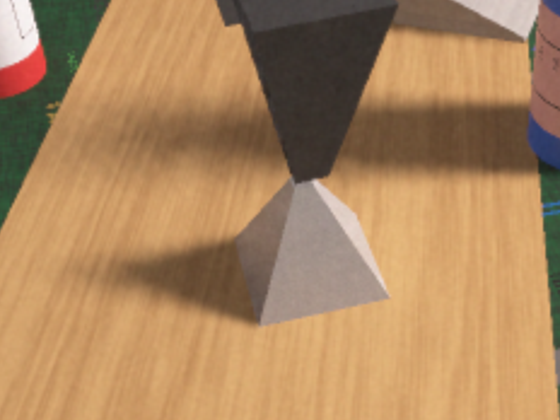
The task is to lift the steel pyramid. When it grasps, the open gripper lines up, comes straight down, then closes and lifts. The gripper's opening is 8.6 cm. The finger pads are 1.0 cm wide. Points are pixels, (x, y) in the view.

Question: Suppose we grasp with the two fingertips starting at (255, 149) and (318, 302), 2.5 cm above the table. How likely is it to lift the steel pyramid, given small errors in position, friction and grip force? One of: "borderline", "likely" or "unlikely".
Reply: borderline
